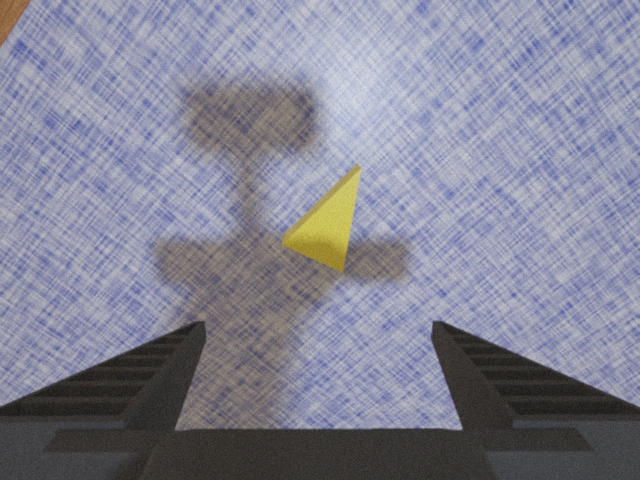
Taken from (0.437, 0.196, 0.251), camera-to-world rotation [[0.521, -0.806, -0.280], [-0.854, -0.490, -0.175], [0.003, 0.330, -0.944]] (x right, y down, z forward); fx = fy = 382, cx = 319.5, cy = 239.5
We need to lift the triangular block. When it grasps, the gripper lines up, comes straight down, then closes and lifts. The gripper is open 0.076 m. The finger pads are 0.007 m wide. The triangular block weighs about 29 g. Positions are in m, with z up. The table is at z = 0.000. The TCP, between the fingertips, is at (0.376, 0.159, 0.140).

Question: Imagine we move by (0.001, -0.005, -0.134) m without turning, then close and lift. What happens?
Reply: It's held firmly, and lifts cleanly.

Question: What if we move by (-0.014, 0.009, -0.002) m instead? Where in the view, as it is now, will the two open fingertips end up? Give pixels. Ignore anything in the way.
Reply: (167, 345) and (385, 345)

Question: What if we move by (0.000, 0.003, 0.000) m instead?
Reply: (198, 325) and (424, 325)
